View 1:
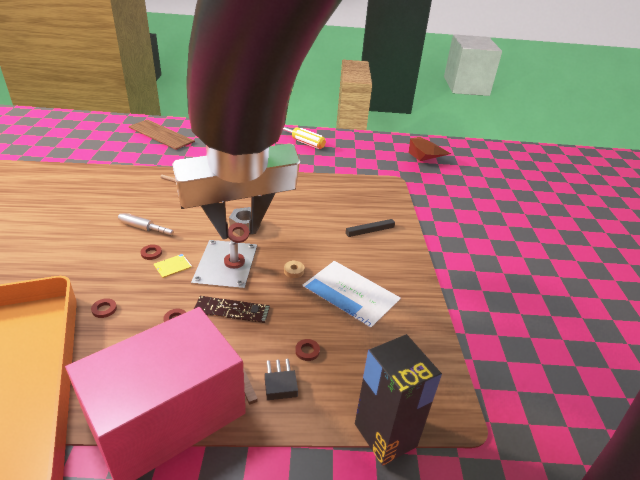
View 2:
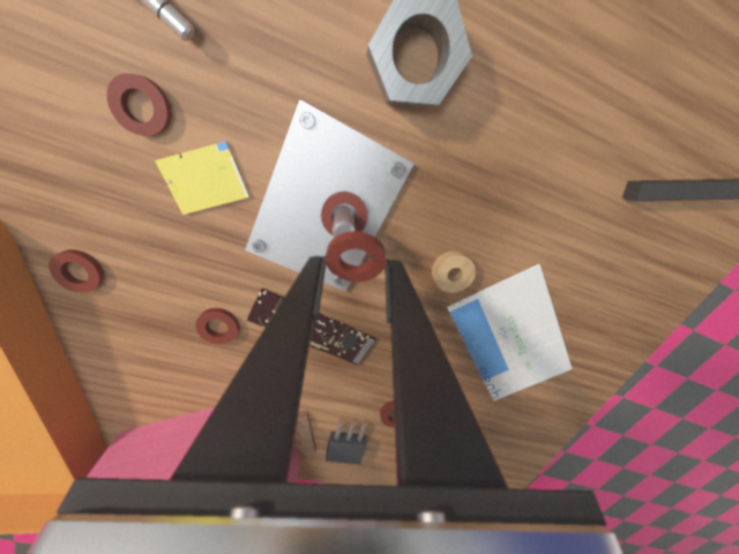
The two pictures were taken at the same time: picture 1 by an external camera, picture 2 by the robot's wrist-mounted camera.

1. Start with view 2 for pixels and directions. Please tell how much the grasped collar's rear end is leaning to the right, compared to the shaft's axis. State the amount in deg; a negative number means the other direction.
-3.6

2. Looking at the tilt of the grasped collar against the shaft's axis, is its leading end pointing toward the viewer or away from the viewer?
toward

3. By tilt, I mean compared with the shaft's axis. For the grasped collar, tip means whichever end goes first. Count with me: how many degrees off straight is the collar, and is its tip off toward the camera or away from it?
21.0 degrees, toward the camera.

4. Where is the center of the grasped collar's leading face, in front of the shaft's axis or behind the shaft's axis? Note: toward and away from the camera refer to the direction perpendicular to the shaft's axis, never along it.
behind

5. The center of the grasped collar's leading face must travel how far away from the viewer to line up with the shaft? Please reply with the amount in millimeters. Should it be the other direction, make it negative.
-4
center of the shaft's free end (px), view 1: (233, 241)
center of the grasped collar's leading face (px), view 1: (238, 233)
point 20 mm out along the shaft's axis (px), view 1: (232, 225)
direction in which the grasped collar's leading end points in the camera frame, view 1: [-0.13, 0.53, 0.84]
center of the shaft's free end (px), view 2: (343, 233)
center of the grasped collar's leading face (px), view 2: (356, 253)
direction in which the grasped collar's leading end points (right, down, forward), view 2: [0.01, -0.73, 0.68]
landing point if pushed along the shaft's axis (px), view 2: (355, 243)
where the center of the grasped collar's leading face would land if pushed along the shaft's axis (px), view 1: (238, 242)

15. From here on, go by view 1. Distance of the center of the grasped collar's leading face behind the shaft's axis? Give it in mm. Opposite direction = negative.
-3
